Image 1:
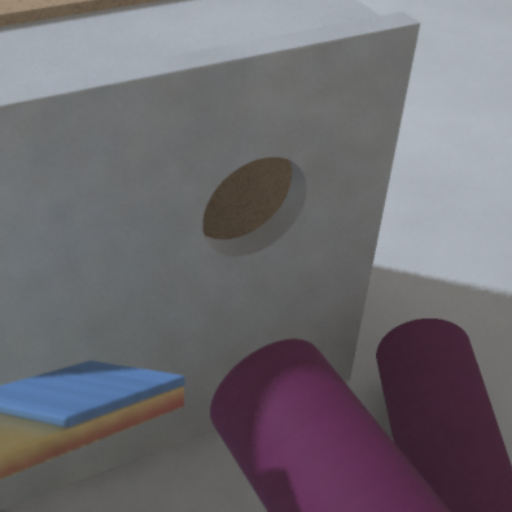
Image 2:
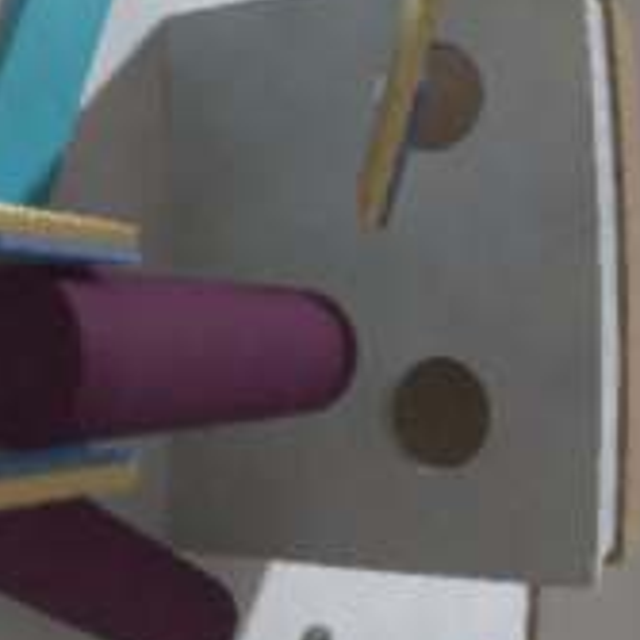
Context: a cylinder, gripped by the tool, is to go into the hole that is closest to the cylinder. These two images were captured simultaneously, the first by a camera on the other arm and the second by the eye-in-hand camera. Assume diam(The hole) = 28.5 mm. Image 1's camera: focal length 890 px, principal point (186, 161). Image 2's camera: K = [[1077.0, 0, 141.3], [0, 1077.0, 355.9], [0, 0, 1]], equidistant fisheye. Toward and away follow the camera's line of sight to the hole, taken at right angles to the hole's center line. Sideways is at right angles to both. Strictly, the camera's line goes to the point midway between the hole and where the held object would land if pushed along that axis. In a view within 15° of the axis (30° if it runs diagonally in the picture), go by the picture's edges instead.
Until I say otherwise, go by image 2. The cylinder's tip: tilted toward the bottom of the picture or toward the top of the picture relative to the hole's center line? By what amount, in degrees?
0°
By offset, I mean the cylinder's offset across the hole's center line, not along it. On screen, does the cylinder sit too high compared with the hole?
Yes
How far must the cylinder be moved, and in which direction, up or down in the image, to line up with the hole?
17 mm down
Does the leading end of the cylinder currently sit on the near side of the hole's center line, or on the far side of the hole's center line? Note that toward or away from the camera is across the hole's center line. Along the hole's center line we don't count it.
Far side
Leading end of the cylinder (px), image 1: (267, 388)
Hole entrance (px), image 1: (255, 208)
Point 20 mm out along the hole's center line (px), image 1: (299, 258)
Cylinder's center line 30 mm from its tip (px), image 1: (346, 499)
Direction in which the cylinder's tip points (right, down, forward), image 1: [-0.44, -0.51, 0.74]
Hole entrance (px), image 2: (435, 414)
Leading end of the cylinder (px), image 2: (300, 351)
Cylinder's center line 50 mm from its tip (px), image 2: (180, 353)
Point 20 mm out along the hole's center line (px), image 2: (407, 419)
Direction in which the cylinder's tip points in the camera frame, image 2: [0.56, -0.01, 0.83]
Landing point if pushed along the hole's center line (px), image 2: (361, 351)
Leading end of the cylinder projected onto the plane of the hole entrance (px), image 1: (195, 286)
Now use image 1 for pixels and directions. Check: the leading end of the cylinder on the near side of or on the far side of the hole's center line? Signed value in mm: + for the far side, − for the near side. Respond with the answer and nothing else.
9
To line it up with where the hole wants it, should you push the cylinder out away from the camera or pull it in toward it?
Pull in
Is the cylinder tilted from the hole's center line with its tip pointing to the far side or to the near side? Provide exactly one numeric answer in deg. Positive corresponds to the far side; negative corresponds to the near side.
0
